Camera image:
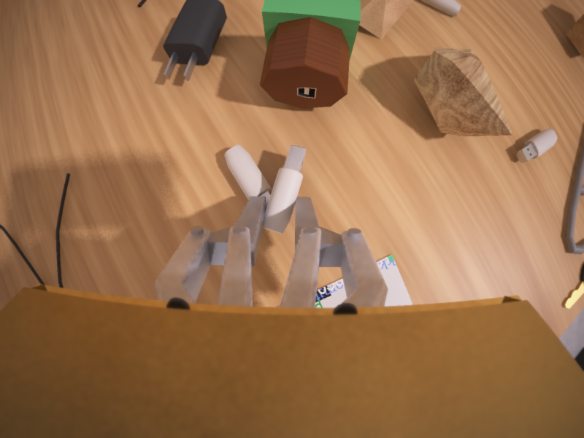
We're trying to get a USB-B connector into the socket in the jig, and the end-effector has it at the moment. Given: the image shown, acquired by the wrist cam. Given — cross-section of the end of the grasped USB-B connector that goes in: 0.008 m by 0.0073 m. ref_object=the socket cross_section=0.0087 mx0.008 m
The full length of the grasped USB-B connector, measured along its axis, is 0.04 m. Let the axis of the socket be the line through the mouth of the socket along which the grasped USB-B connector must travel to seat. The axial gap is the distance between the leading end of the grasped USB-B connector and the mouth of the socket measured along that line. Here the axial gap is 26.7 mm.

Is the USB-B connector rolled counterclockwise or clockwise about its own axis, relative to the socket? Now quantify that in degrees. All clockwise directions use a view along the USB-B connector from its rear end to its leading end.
Unclear from this view: probably between 5 degrees clockwise and 23 degrees counterclockwise. I'd look again from closer, or from another side.
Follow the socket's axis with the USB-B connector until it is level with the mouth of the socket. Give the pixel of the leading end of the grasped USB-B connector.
[304, 99]
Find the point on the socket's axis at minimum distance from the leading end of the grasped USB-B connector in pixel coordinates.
[300, 143]
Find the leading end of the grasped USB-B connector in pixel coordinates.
[298, 149]
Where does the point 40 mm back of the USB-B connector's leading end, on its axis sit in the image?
[273, 230]
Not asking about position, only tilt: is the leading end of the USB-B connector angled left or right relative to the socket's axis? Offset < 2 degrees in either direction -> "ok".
right
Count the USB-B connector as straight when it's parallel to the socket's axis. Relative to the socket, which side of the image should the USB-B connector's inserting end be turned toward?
Left
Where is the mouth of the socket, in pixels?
[306, 92]
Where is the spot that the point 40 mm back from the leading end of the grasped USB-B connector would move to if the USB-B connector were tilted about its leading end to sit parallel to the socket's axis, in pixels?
[288, 233]
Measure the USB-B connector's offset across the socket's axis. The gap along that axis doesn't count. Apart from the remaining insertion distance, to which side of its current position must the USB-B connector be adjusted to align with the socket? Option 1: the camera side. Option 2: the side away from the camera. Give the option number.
1
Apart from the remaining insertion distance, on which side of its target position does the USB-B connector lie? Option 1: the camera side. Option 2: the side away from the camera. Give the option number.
2
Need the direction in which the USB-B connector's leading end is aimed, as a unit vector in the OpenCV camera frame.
[0.28, -0.95, 0.12]
